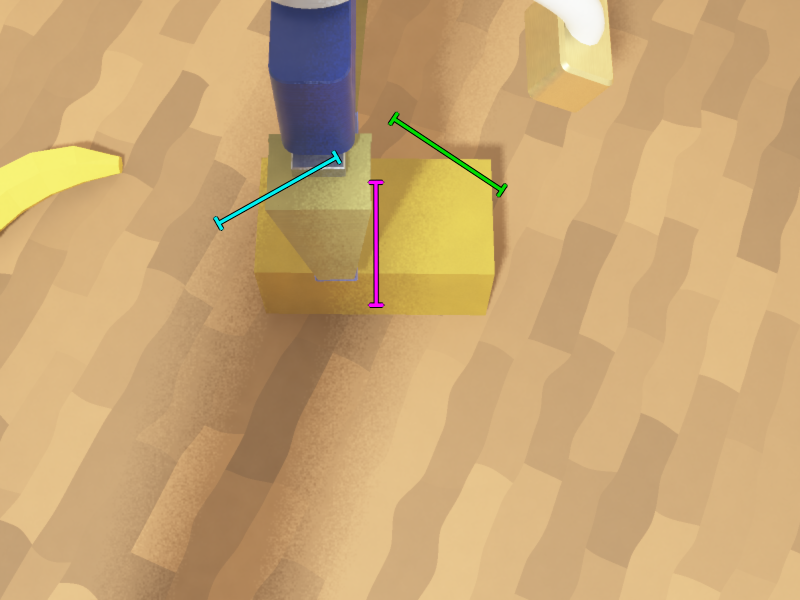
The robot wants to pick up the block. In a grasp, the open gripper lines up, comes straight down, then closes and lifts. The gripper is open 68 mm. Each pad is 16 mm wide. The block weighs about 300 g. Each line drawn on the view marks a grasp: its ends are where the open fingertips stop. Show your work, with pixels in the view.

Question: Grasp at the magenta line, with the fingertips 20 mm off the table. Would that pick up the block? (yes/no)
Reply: Open fingertips: (375, 182) and (376, 305)
Way in: clear.
The fingers overlap it by 30 mm from their tips.
Width at the pads: 60 mm
Once gripped, the pads press on it head-on.
Weight: about 300 g
Center of mass: (376, 238), 1 mm horizontally from the middle of where it's gripped
The pads can hold that.
Answer: yes
